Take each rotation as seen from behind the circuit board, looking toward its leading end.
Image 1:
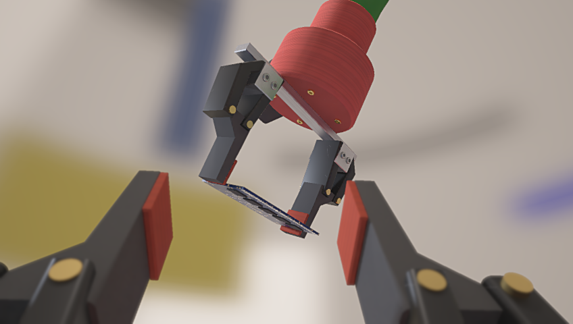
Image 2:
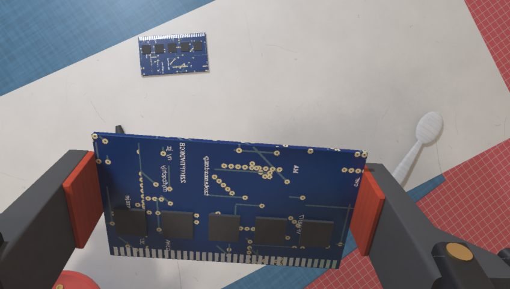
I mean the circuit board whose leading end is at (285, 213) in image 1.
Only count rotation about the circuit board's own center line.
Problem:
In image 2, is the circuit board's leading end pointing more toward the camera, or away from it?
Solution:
Away

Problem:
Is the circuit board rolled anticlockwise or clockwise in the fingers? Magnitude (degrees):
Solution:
3° clockwise
